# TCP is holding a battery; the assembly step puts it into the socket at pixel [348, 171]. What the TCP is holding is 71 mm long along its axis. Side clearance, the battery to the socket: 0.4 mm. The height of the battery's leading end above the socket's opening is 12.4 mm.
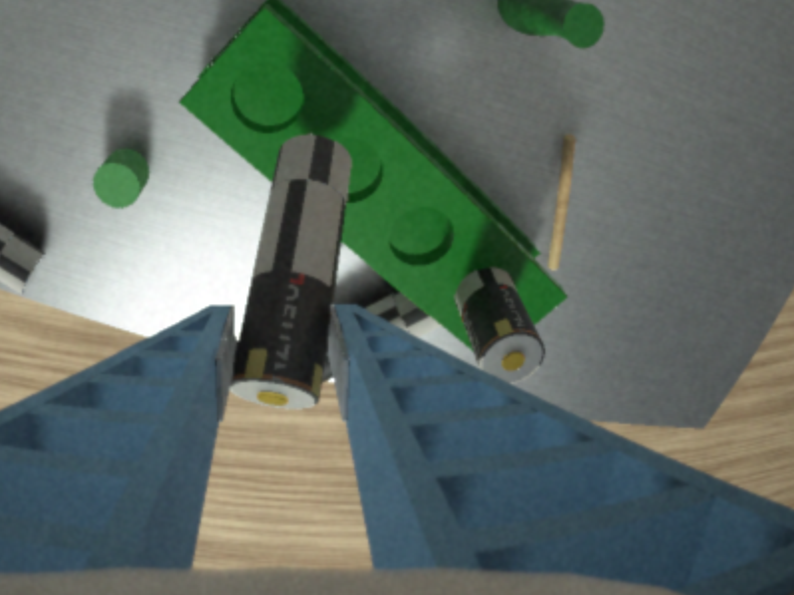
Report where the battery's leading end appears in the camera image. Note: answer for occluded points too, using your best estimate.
(314, 158)
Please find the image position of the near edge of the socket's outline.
(346, 138)
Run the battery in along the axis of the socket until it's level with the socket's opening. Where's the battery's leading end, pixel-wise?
(314, 143)
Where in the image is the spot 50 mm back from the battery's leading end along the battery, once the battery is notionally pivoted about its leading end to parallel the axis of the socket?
(315, 242)
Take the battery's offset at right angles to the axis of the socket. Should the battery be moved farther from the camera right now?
Yes
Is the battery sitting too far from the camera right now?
No
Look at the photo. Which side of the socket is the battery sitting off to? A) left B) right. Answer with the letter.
A
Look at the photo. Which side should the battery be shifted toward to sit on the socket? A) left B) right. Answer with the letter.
B
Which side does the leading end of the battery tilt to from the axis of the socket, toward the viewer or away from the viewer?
toward
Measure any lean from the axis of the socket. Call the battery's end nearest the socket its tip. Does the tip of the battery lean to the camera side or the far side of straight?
It leans to the camera side, by 29°.
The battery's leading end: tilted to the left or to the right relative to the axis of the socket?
right
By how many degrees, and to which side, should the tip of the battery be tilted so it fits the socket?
10° to the left
